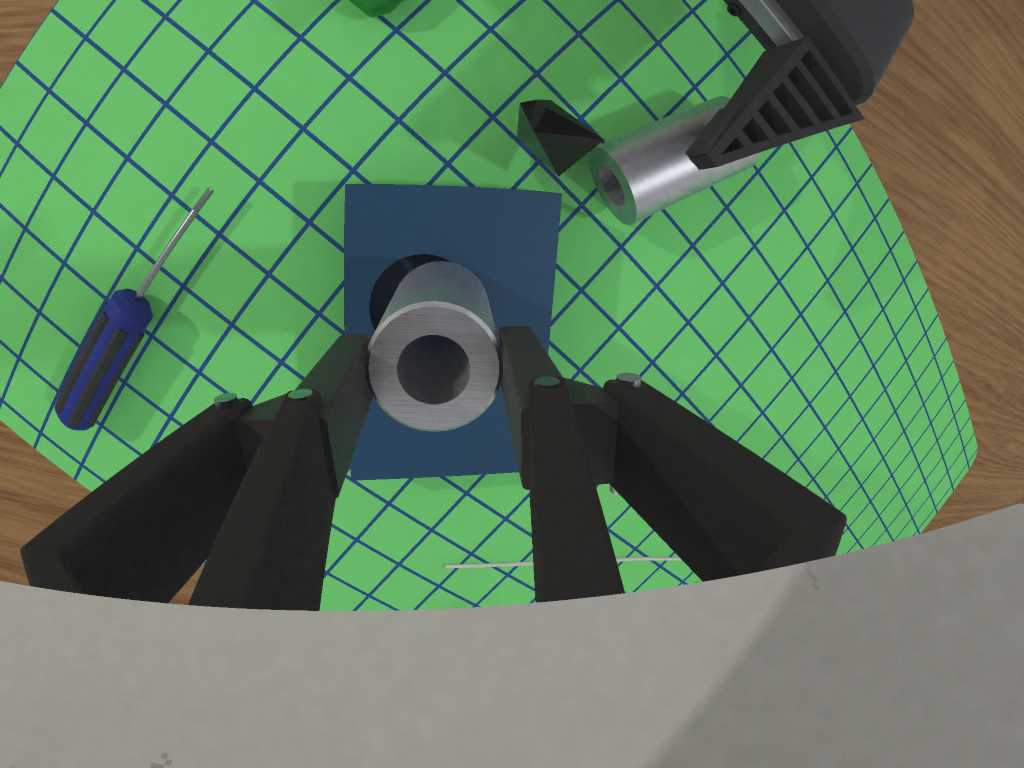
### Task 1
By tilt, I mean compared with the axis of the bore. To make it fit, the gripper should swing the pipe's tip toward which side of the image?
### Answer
Left

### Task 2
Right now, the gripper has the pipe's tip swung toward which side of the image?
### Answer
Right

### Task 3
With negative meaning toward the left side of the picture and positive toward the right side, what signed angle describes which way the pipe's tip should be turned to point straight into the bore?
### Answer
-9°

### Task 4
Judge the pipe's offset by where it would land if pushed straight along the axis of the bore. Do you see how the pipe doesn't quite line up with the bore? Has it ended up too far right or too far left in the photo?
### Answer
It's ended up too far right.
